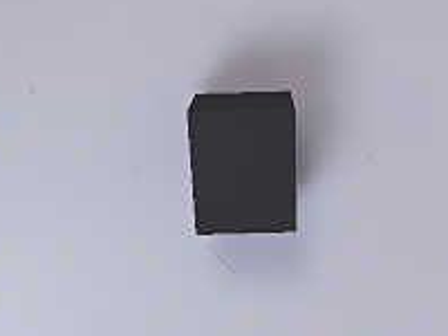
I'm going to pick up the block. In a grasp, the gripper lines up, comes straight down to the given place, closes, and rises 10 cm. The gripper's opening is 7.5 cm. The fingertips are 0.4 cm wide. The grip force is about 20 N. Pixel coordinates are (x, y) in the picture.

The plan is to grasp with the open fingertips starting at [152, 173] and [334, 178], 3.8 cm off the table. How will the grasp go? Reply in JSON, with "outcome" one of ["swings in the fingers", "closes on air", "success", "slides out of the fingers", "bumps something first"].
{"outcome": "success"}
